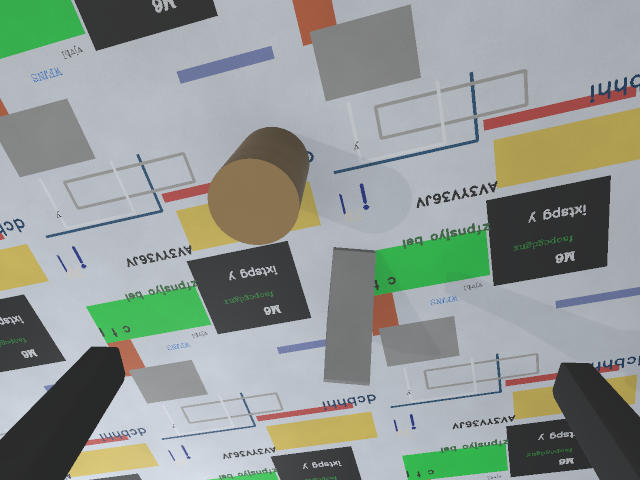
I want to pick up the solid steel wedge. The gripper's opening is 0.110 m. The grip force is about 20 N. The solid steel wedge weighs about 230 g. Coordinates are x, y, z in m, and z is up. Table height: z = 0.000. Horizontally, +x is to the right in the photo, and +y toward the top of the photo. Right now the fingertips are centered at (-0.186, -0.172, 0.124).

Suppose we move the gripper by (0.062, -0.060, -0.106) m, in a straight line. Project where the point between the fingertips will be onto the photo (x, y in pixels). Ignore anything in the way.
(454, 318)

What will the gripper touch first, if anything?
The solid steel wedge

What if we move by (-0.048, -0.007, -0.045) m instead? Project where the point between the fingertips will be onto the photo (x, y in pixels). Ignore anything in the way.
(201, 289)

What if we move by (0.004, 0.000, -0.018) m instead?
(351, 325)

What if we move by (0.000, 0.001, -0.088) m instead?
(338, 224)

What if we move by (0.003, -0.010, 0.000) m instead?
(347, 398)
